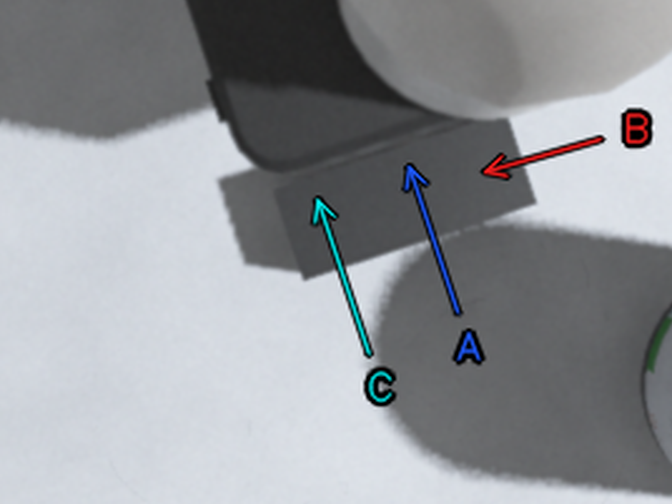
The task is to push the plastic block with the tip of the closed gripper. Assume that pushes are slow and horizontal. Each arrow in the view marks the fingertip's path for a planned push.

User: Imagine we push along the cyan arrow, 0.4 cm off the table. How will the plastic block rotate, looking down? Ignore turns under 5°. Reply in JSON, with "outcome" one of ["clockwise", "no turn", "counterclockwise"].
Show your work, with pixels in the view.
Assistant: The push goes from [369, 354] to [318, 200].
In the view, it goes mostly up.
The center of mass is at [402, 196].
The push's line passes left of the center of mass.
Pushing up, left of the center of mass, turns it clockwise.
Answer: {"outcome": "clockwise"}
